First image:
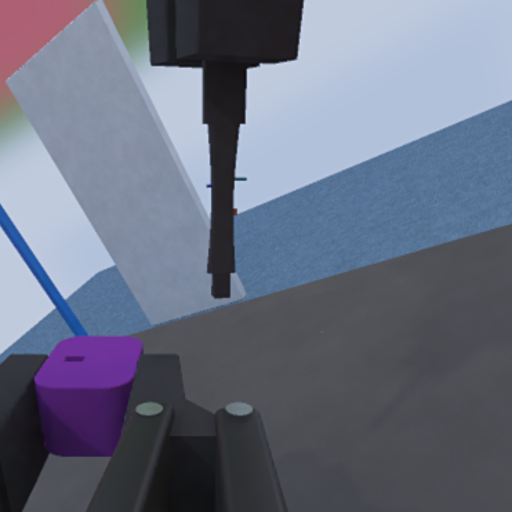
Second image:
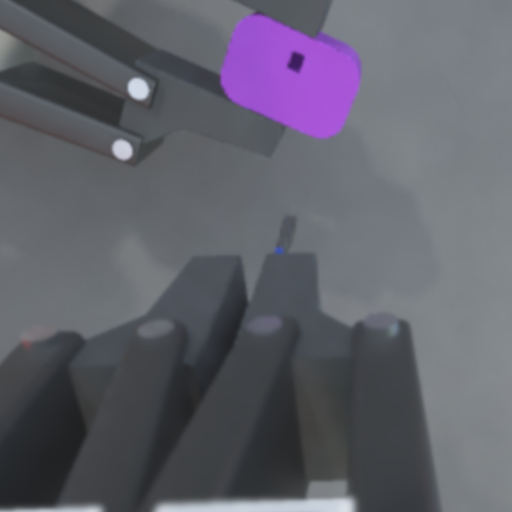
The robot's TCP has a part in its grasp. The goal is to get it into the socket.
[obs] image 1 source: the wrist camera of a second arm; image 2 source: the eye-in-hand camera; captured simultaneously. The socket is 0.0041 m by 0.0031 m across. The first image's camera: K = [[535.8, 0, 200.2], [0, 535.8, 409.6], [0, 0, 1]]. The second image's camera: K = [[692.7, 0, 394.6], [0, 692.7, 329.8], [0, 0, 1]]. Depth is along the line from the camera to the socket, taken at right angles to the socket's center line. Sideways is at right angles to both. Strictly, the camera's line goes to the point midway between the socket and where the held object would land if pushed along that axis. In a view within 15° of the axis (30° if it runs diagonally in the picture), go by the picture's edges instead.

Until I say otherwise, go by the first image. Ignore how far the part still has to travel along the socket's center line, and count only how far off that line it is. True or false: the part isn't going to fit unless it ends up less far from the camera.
True
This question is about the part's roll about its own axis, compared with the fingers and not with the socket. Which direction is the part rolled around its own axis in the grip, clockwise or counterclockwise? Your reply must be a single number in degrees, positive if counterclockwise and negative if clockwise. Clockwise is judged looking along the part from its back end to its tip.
-13
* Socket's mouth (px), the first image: [74, 358]
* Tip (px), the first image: [220, 296]
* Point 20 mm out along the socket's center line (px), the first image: [63, 266]
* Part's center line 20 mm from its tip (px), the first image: [222, 204]
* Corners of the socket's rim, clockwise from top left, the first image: [66, 356], [84, 356], [82, 361], [63, 361]
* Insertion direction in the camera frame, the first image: [0.00, 0.89, 0.46]
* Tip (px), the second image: [290, 222]
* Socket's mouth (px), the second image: [295, 62]
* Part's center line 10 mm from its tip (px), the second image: [285, 238]
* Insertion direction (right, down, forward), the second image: [-0.02, -0.49, 0.87]
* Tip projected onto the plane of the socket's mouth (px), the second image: [295, 208]
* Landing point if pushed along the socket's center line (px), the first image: [219, 340]
